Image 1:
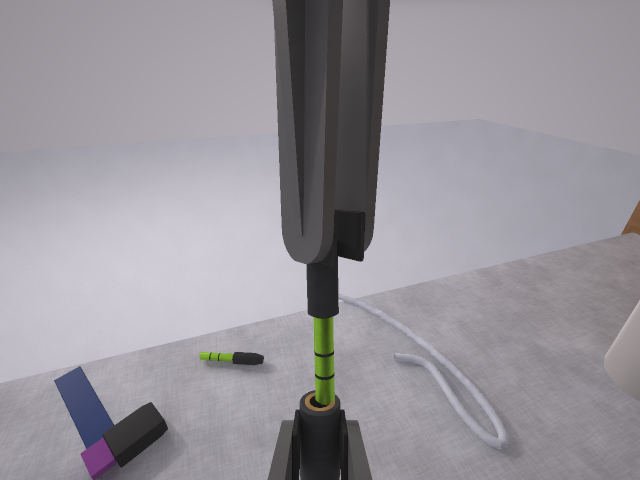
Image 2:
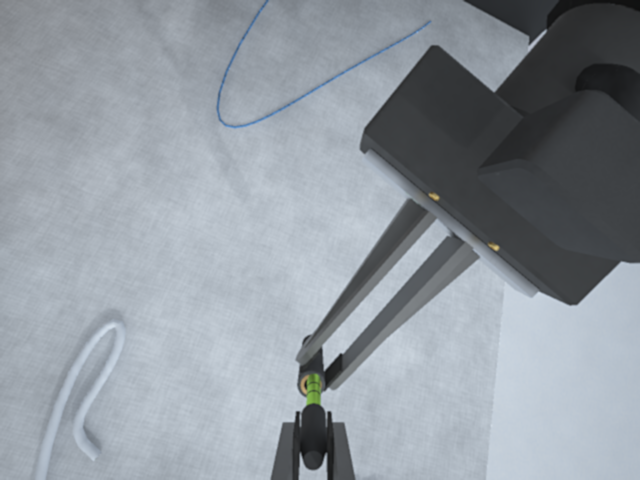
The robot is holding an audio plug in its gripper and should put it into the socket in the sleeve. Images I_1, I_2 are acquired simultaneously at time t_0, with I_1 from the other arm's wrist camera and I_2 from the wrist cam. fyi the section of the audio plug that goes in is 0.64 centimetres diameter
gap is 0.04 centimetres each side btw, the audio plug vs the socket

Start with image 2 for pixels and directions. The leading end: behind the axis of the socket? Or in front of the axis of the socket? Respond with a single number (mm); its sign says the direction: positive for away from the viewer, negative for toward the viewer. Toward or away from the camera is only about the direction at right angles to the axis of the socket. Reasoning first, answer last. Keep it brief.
Image 2: leading end at [313, 379], socket at [311, 385]
Image 1: leading end at [325, 400], socket at [320, 401]
Let g be the gap along the axis, d the offset away from image 2's camera, and s the offset to the right in image 2
s ≈ 1.3 mm
In image 2 it looks -2.7 mm out along the axis: 0.42 g + 0.91 d - 0.01 s = -2.7
In image 1 it looks 0.2 mm out along the axis: 0.82 g + 0.44 d - 0.35 s = 0.2
Solving: g = 3.2 mm, d = -4.4 mm
Answer: -4.4
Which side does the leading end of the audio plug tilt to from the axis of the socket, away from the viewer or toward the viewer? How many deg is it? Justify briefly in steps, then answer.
Leading end at [313, 379]
50 mm back along its center line: [313, 450]
If it were straight, that would be at [313, 445]
The difference has a component of 5.2 px away from the viewer
At about 2.97 px/mm, that's 5.2 / 2.97 = 1.8 mm
Its back end leans asin(1.8 / 50) = 2° that way, so its leading end points toward the viewer
Answer: toward, 2 deg
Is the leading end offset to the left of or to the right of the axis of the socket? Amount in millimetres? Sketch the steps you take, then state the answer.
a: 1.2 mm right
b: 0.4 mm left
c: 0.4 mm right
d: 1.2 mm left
Leading end at [313, 379], socket at [311, 385]
Gap along the axis ≈ 3.1 mm
Pushed straight in, it lands at [313, 376]
Its miss has a component of 2.5 px to the right
Scale that way ≈ 2.0 px/mm
Offset = 2.5 / 2.0 = 1.2 mm
Answer: a
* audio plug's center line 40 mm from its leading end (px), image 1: [322, 281]
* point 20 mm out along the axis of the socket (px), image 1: [320, 346]
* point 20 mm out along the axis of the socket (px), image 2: [310, 406]
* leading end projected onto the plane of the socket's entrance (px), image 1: [325, 409]
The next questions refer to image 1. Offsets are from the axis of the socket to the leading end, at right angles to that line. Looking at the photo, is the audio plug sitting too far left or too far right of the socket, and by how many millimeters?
Too far right, 1.8 mm
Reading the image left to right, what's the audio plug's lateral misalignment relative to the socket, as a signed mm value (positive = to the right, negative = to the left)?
+1.8 mm
